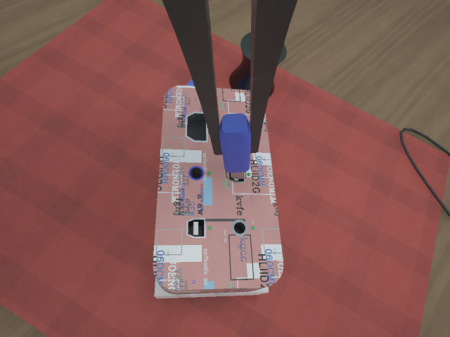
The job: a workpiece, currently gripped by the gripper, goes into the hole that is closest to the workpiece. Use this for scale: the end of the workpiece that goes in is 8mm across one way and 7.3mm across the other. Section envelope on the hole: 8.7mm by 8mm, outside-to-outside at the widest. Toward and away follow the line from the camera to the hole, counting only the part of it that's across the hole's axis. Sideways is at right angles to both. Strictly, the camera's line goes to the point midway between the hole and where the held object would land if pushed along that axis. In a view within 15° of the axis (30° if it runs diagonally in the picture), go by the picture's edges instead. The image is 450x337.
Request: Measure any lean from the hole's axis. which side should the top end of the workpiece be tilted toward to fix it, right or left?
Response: right
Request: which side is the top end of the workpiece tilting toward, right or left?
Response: left
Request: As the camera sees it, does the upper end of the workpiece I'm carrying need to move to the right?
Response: Yes
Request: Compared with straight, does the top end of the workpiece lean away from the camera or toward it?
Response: toward
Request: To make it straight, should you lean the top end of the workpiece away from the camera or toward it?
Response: away
